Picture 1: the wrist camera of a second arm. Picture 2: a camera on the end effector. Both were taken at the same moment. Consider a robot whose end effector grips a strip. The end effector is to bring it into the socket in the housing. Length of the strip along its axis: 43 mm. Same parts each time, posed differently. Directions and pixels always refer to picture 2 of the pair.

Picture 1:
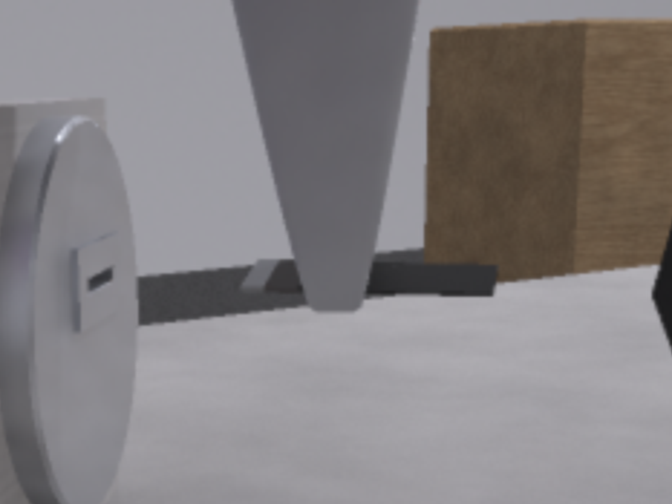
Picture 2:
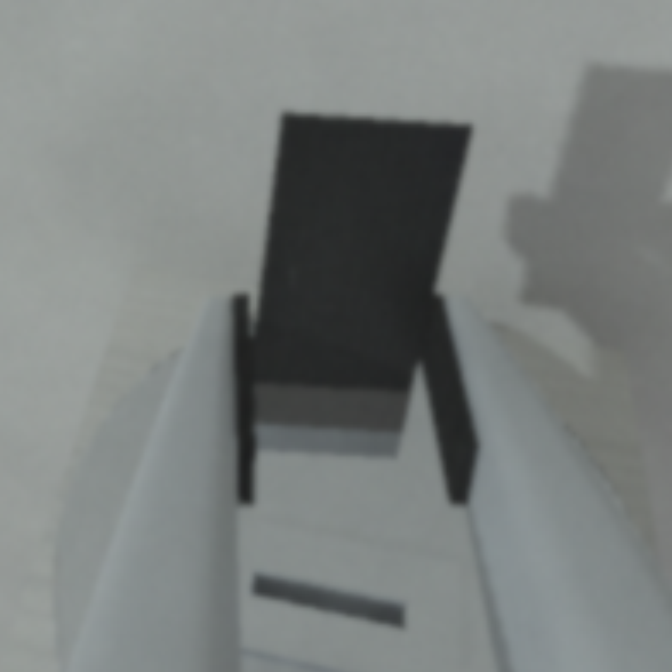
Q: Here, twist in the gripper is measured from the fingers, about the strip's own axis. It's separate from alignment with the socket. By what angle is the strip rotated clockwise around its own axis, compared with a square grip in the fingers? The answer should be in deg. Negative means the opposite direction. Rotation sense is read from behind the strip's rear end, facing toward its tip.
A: 1.0
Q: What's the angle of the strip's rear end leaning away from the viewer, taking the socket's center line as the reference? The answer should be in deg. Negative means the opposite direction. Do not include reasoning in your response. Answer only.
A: 0.7
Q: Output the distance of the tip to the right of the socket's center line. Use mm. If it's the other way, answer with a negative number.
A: -3.2
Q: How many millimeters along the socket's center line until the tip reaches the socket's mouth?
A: 26.3 mm

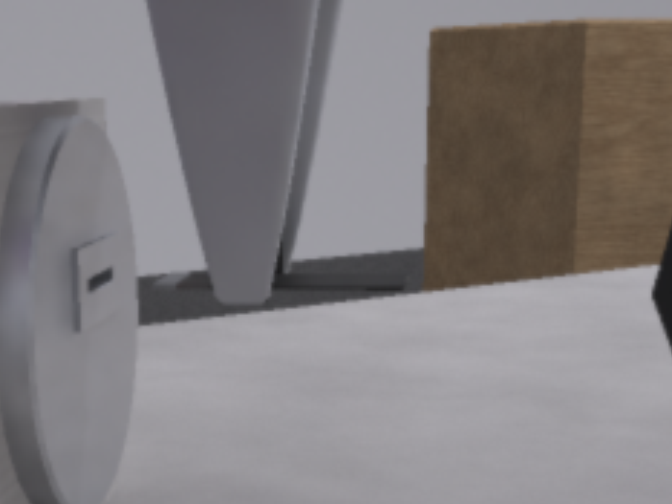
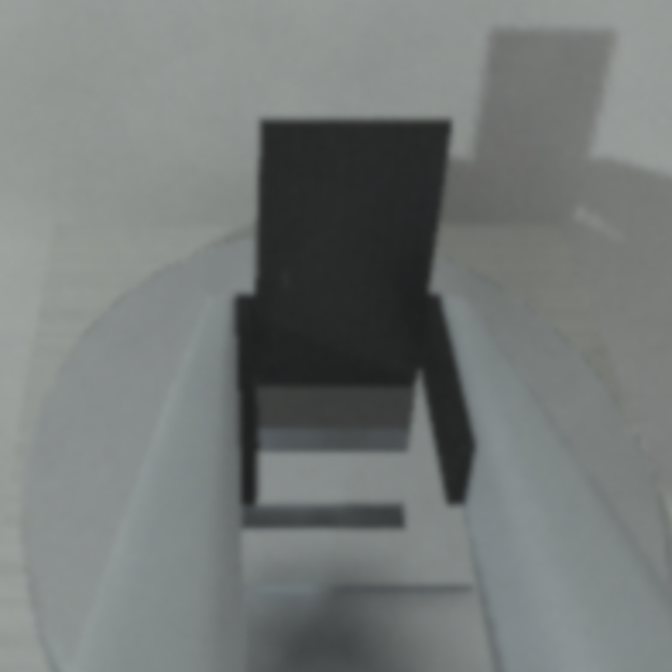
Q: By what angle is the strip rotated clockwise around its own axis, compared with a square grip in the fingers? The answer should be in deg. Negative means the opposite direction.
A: 0.0
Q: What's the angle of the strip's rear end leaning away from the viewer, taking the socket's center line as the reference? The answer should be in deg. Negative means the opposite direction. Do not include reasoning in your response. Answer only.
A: 0.0
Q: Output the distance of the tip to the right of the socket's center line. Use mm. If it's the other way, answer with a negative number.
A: 0.0
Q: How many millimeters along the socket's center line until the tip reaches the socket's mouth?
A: 11.2 mm
